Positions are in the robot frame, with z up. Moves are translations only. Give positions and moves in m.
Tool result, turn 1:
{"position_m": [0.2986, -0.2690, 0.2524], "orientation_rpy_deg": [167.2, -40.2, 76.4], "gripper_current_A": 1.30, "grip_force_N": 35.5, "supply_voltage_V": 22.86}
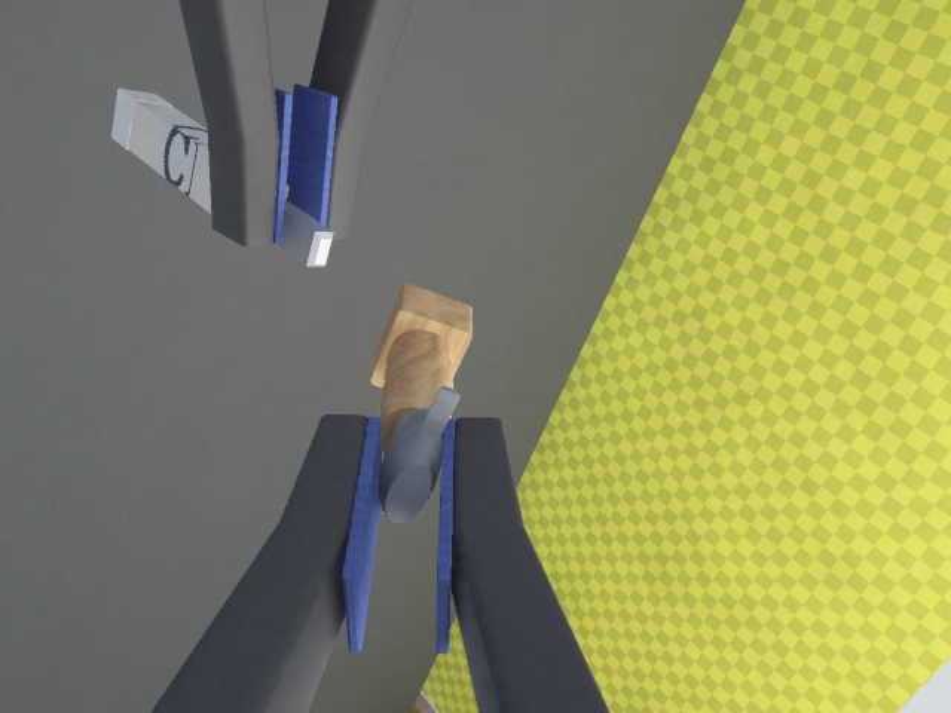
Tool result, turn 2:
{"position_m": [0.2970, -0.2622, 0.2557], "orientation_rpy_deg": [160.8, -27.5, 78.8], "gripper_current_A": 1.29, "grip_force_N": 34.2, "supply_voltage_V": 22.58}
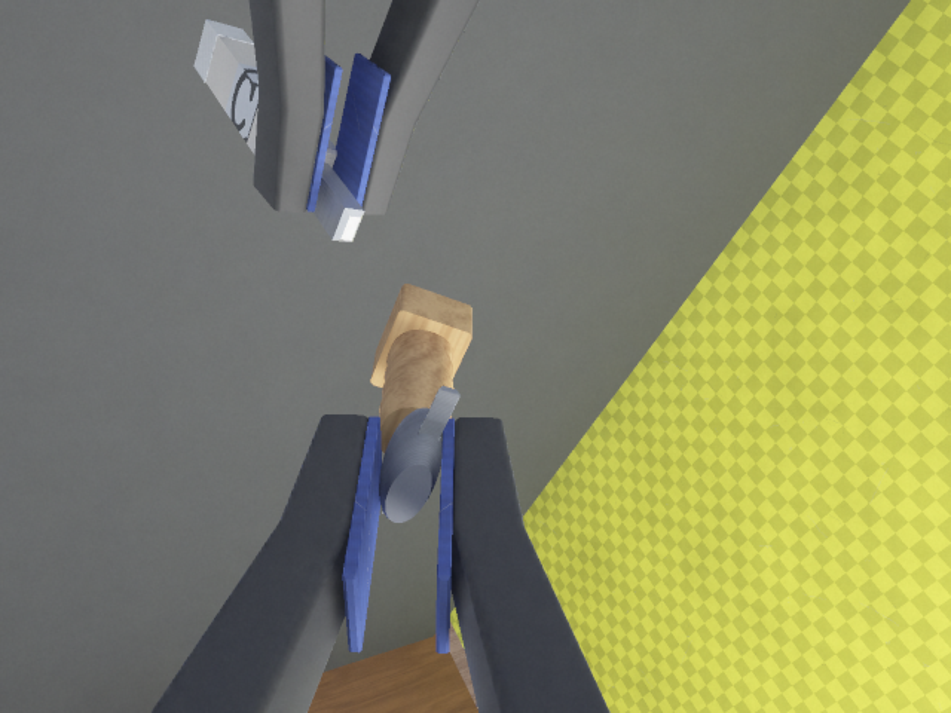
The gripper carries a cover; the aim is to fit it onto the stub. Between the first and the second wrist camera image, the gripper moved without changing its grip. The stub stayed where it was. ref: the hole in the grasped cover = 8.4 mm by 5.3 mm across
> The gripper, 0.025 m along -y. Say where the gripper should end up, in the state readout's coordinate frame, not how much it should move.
[0.2970, -0.2872, 0.2557]
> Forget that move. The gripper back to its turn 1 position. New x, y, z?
[0.2986, -0.2690, 0.2524]
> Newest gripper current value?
1.29 A
